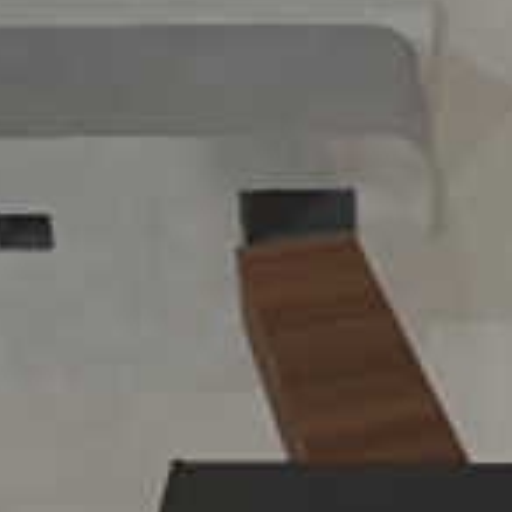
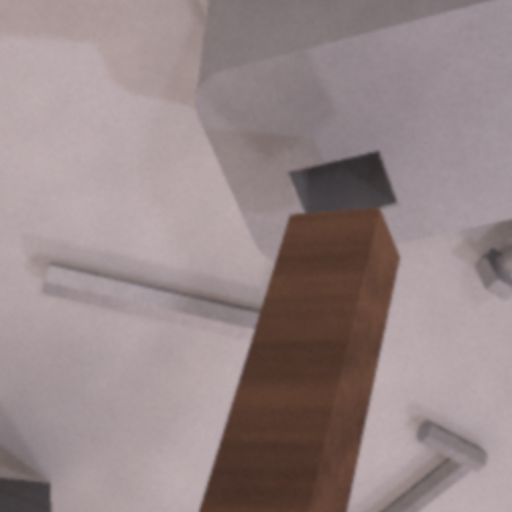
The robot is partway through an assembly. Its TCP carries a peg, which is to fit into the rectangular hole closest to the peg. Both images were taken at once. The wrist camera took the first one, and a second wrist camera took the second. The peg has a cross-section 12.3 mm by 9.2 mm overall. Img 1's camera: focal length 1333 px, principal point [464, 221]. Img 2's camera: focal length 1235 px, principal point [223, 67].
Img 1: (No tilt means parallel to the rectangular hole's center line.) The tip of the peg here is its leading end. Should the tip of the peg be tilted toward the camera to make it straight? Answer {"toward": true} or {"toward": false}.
{"toward": true}

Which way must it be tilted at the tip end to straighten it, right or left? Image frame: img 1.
right
